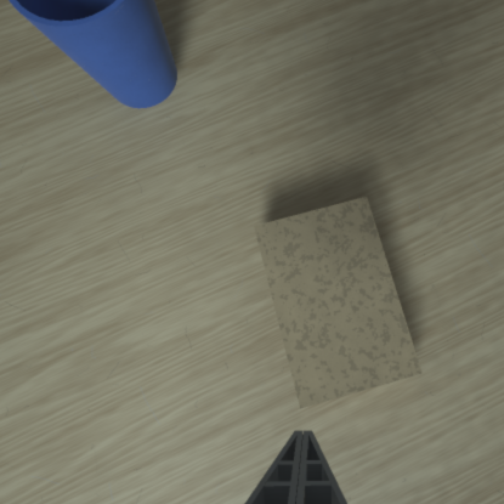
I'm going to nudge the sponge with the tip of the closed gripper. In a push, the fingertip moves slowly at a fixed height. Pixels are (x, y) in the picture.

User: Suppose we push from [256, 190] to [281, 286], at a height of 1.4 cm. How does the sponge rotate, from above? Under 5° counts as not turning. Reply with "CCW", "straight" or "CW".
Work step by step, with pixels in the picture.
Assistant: In the picture, it goes mostly down.
The center of mass is at [334, 300].
The push's line passes left of the center of mass.
Pushing down, left of the center of mass, turns it counterclockwise.
Answer: CCW
